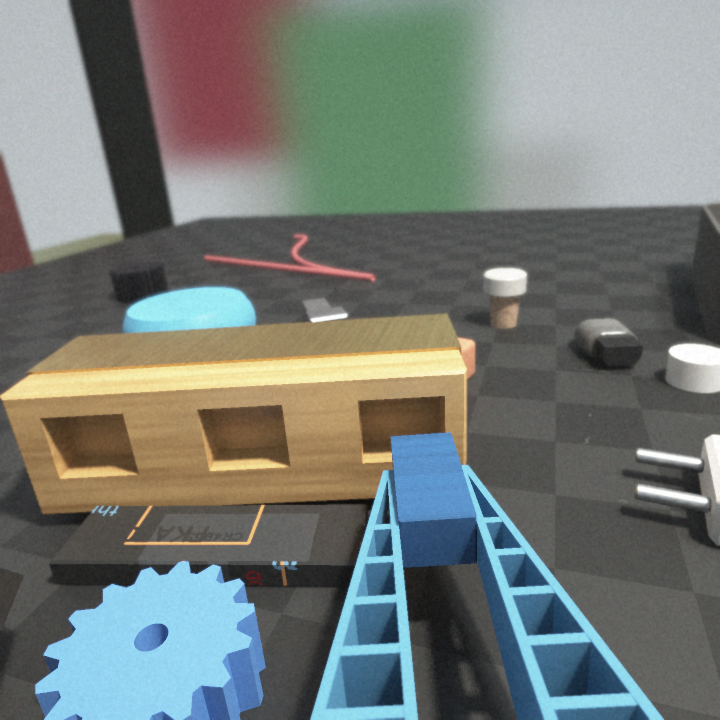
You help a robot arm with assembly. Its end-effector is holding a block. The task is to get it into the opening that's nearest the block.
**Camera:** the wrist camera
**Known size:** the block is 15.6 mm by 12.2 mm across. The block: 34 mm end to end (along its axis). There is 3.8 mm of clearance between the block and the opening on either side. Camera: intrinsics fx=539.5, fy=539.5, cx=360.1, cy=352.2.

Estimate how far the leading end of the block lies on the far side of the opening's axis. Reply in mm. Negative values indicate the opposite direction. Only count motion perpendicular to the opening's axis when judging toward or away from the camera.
3.4

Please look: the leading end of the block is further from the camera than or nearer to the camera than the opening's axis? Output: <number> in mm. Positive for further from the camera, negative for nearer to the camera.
3.4

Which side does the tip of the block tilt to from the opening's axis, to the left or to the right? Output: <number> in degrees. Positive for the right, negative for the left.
-1

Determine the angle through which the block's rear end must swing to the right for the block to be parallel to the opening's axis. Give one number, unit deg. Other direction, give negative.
-1
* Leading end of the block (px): (421, 454)
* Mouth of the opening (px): (402, 430)
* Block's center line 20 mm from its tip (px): (430, 500)
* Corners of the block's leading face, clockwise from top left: (390, 435), (450, 431), (451, 472), (393, 475)
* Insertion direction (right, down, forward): [0.01, -0.38, 0.93]
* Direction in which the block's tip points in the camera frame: [0.00, -0.36, 0.93]
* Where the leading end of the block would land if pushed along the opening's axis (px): (419, 439)
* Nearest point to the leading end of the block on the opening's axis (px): (404, 445)
